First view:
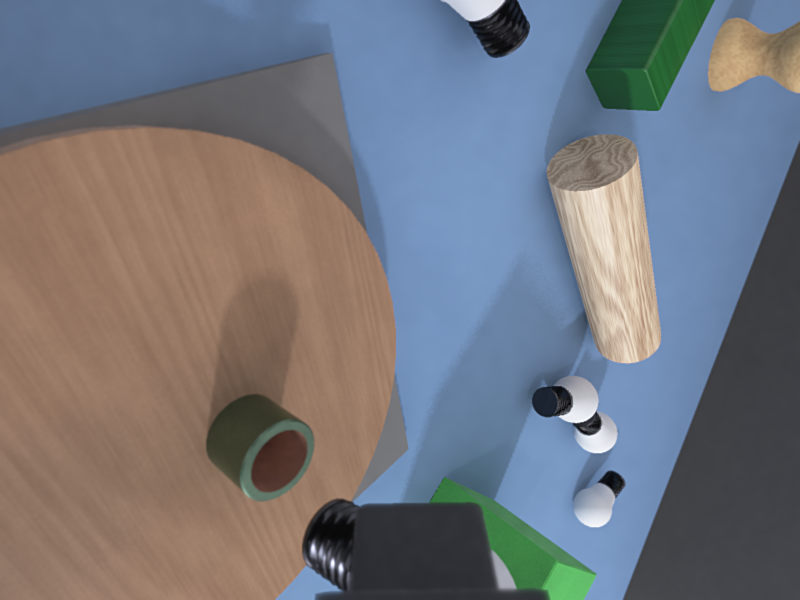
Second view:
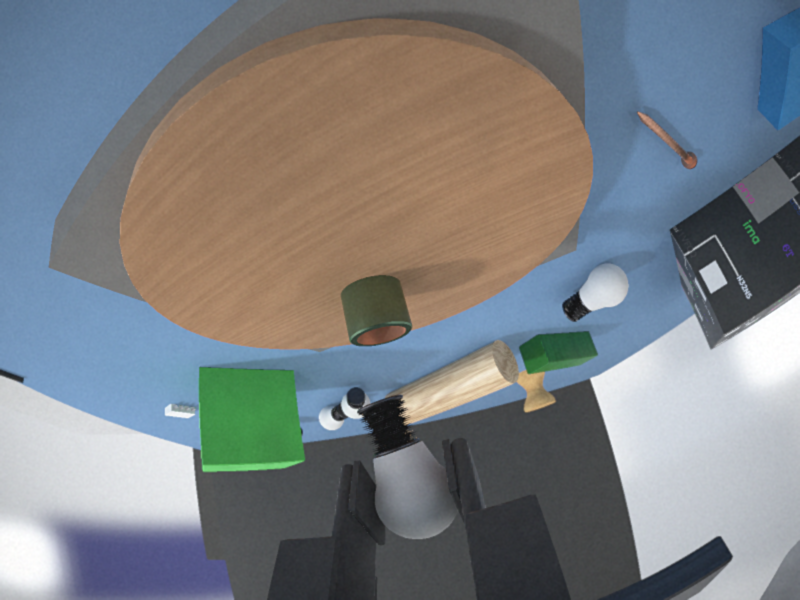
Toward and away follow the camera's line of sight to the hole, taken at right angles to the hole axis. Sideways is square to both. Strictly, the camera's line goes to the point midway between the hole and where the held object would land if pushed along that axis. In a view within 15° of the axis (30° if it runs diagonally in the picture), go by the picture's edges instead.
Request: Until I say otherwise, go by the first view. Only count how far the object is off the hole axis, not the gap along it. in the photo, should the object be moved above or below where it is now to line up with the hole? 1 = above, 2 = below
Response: 1
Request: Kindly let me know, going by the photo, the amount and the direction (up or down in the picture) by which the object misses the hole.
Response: Down, 5 mm
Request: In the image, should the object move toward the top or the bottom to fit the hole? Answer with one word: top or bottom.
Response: top
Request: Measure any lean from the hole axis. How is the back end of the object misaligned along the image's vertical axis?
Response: Tilted up
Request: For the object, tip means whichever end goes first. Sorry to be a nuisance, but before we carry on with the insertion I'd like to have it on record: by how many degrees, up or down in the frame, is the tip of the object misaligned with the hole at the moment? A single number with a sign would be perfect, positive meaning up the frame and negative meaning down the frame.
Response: -5.9°
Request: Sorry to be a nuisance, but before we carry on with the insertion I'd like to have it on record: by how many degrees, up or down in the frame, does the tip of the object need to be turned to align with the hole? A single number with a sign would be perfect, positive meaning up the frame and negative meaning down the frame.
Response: +5.9°
